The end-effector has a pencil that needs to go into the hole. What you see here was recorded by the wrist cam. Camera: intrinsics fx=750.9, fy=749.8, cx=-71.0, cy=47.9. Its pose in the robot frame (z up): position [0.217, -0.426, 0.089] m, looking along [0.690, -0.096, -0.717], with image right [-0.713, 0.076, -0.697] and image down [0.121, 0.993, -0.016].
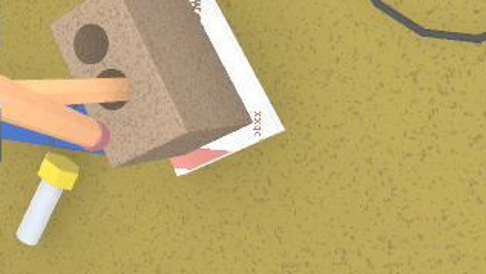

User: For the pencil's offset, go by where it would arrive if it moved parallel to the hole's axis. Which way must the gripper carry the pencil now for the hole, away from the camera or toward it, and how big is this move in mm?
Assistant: Away from the camera, 14.1 mm.

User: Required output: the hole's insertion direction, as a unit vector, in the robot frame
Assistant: [0.00, 0.00, -1.00]

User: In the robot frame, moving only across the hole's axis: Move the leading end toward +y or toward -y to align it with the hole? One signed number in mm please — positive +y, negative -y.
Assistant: -27.6

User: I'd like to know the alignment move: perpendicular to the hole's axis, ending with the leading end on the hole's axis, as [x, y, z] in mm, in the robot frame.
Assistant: [12.7, -27.6, 0.0]

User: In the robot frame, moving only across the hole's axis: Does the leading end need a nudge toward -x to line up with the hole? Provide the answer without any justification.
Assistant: no

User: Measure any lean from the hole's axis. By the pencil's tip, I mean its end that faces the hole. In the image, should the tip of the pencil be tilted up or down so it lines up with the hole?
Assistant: up

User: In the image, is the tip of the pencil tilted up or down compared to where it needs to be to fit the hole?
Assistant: down

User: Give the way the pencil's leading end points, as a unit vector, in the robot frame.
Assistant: [0.34, 0.14, -0.93]

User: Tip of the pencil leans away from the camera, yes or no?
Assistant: Yes

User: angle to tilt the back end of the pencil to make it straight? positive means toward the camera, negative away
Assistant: -19.5°
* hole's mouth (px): (90, 44)
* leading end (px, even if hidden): (96, 136)
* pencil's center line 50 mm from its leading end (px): (45, 116)
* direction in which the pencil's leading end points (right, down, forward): [0.42, 0.19, 0.89]
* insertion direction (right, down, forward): [0.70, 0.02, 0.72]
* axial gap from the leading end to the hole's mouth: 22.2 mm
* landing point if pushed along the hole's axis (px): (136, 131)
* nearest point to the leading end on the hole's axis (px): (49, 42)
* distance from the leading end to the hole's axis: 30.4 mm
